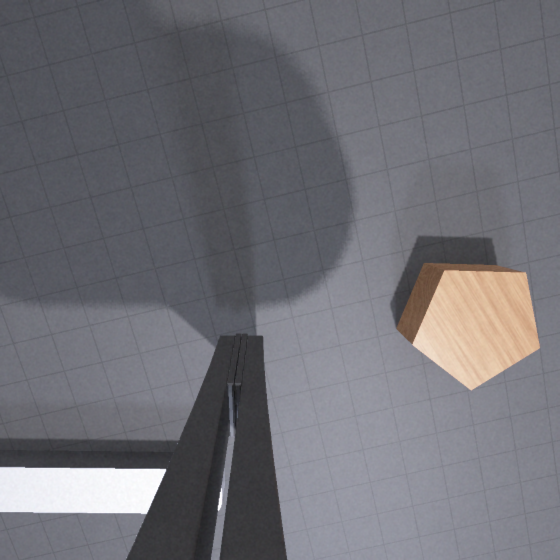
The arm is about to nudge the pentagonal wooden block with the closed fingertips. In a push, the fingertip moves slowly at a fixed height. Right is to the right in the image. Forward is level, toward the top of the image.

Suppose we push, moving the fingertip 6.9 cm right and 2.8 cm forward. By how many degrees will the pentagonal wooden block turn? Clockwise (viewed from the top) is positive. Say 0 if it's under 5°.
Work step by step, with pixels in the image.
The push goes from [242, 356] to [462, 271].
In the image, it goes mostly right.
The center of mass is at [465, 318]. Projected to the push's height, it's at [471, 321].
The push's line passes above the center of mass.
Pushing right, above the center of mass, turns it clockwise.
Answer: 22

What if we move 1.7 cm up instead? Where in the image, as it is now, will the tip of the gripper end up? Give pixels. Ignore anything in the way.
[237, 378]

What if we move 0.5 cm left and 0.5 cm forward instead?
[226, 342]

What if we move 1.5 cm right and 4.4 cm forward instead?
[289, 219]

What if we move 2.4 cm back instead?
[243, 425]

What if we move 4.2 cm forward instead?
[240, 224]

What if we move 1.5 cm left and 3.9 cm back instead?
[199, 466]
